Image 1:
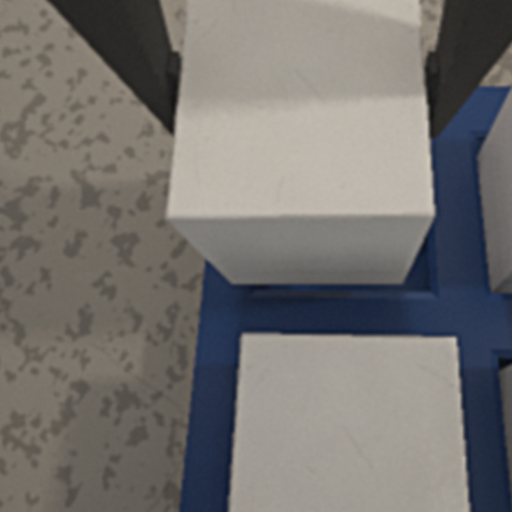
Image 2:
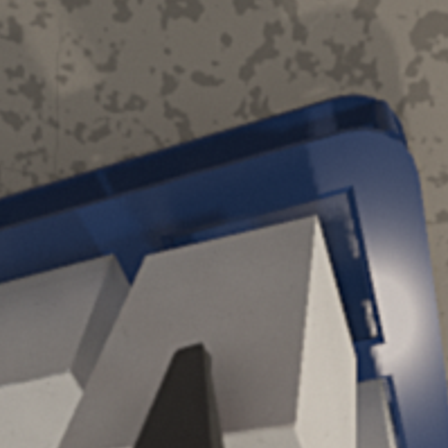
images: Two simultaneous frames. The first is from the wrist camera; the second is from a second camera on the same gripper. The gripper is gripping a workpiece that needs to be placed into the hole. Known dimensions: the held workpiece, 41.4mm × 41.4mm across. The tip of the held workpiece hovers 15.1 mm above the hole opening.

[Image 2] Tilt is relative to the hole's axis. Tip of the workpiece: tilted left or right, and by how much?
Right by 5°

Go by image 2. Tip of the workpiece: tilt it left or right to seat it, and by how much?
Left by 5°

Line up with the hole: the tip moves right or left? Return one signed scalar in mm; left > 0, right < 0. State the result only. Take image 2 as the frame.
-6

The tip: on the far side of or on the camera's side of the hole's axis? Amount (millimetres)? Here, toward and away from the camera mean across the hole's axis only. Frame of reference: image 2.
Camera's side, 6 mm

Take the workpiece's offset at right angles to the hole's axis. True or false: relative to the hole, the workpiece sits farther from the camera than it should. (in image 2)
False
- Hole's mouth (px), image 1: (344, 207)
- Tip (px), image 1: (317, 201)
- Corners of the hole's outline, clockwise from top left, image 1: (267, 133), (421, 135), (430, 291), (257, 288)
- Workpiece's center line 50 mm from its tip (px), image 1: (305, 126)
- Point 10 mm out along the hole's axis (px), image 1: (345, 194)
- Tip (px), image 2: (255, 309)
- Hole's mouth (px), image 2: (279, 293)
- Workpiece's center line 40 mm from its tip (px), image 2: (232, 425)
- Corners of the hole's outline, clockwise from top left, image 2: (169, 241), (346, 195), (377, 340), (227, 371)
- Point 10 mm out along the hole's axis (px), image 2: (279, 315)
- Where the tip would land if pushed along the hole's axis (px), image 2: (257, 275)
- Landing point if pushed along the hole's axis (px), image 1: (318, 220)
